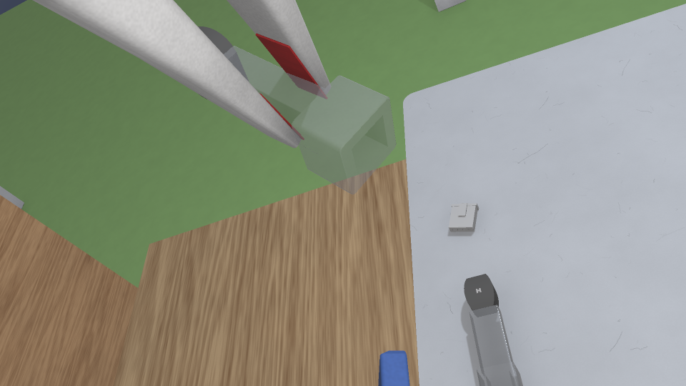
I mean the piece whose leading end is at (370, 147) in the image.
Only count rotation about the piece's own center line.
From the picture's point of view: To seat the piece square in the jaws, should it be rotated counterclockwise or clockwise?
counterclockwise
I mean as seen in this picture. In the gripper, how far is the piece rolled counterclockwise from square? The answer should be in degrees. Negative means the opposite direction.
-18
